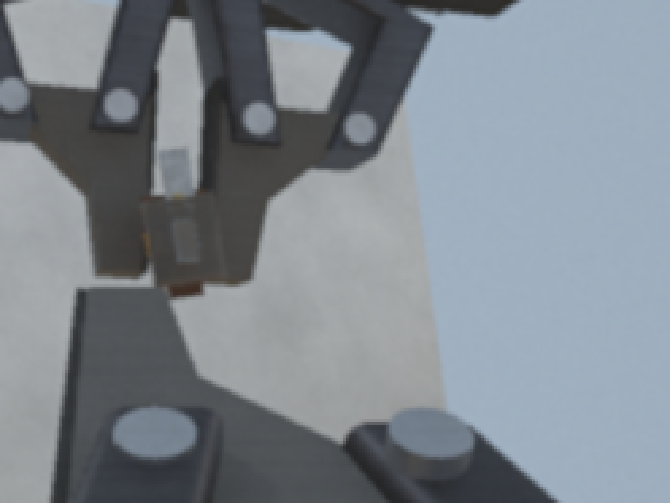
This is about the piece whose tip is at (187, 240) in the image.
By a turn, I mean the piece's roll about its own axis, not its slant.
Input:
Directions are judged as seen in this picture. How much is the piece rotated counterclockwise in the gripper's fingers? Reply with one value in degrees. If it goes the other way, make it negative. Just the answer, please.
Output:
13
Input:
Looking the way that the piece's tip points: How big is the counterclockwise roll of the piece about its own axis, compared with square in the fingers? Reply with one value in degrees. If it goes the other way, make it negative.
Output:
-13
